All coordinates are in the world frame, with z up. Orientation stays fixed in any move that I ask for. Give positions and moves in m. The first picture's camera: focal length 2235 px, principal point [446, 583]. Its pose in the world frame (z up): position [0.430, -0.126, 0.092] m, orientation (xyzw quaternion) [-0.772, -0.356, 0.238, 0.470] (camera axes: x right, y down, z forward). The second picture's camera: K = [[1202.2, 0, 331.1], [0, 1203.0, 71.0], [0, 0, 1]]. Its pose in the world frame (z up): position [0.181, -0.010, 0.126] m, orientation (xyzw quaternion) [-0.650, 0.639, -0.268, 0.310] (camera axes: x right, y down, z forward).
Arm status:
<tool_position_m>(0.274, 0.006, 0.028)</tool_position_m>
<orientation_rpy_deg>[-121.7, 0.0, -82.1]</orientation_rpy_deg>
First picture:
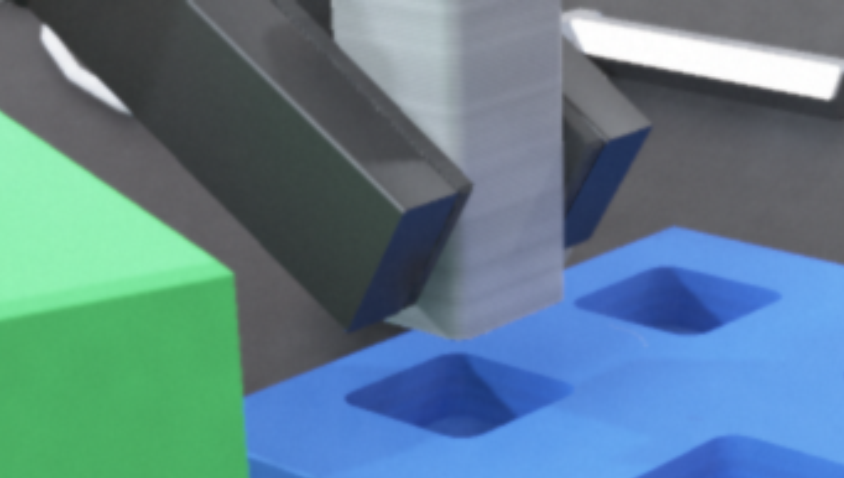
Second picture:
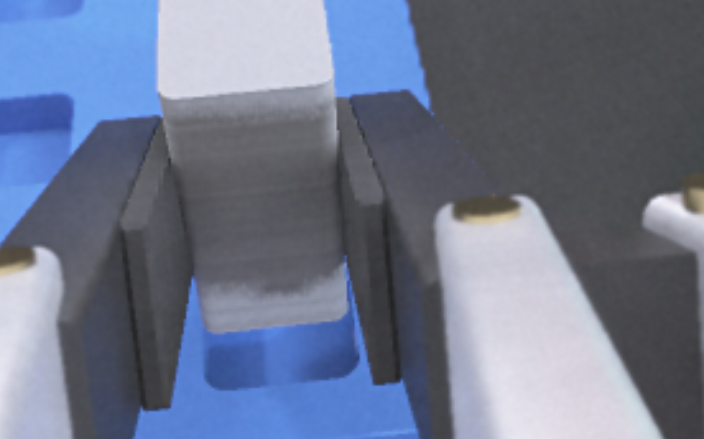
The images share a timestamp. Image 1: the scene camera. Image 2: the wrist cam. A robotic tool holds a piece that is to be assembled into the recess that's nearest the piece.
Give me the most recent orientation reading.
[-121.7, 0.0, -82.1]
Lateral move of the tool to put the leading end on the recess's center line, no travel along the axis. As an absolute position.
(0.274, 0.006, 0.028)
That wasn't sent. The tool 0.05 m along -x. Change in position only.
(-0.050, 0.000, 0.000)
